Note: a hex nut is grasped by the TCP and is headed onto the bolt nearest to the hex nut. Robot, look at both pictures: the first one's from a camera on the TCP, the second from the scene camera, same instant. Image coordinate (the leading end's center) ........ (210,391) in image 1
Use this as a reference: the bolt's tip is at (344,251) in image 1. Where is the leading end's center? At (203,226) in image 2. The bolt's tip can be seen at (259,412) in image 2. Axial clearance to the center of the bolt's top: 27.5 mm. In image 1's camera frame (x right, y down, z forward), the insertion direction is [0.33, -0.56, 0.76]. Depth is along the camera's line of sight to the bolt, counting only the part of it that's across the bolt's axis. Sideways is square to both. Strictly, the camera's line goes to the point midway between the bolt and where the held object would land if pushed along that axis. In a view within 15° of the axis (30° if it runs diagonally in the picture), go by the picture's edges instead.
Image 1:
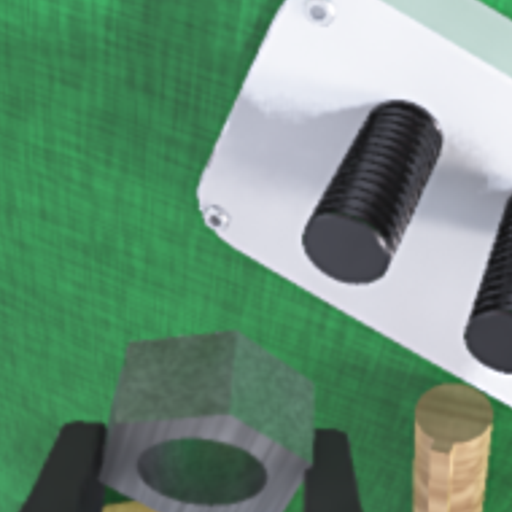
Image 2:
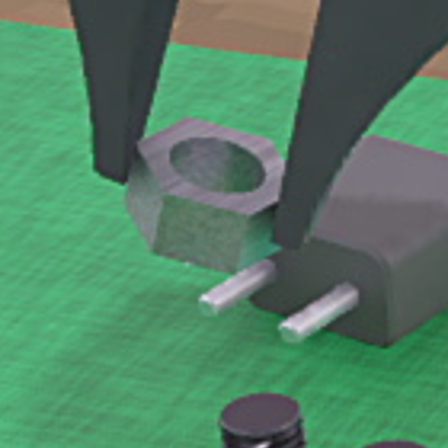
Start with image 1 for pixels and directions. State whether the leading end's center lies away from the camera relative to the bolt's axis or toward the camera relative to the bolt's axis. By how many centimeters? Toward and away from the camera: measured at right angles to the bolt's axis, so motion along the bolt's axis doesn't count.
0.0 cm

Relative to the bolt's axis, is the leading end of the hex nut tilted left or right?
Left

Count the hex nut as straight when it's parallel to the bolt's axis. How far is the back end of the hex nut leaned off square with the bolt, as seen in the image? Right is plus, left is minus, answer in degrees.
19°
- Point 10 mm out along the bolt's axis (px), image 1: (316,306)
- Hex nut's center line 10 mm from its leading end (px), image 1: (202,472)
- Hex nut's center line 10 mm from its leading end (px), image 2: (217,166)
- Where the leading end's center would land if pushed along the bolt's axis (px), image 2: (228,401)
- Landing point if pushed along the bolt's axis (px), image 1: (303,228)

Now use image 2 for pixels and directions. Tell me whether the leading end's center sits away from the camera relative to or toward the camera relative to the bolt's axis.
Away

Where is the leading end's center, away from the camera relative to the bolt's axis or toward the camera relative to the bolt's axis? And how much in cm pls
Away, 0.4 cm

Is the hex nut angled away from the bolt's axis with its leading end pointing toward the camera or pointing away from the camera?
Away

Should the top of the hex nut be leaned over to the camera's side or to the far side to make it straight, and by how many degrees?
To the far side, 10 degrees.

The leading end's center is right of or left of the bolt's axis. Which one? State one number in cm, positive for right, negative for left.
-0.4

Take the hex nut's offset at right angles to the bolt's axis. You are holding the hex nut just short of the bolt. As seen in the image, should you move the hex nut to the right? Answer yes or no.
Yes
